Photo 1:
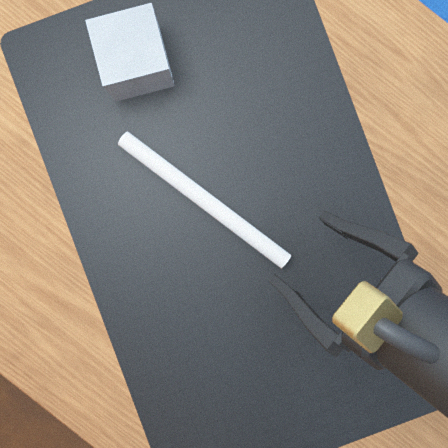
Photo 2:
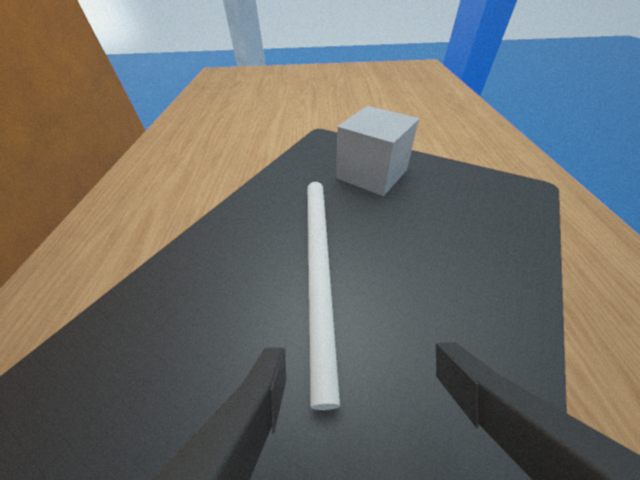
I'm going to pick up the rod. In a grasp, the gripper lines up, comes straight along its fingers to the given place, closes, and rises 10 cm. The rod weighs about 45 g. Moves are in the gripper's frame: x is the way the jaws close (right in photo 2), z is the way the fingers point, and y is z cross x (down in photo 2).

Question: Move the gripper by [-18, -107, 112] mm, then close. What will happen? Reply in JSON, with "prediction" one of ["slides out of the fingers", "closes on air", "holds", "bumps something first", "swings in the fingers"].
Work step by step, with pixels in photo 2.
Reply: Open fingertips: [276, 172] and [354, 169]
Their height above the table: 67 mm
Way in: clear.
Between the pads: nothing. They close 63 mm to the side of it.
Answer: {"prediction": "closes on air"}

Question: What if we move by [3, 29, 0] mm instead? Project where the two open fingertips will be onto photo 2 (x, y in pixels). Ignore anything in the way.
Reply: [296, 428] and [444, 424]

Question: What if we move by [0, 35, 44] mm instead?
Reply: [297, 382] and [404, 379]

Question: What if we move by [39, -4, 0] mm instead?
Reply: [375, 351] and [526, 347]

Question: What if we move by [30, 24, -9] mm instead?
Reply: [360, 430] and [521, 426]
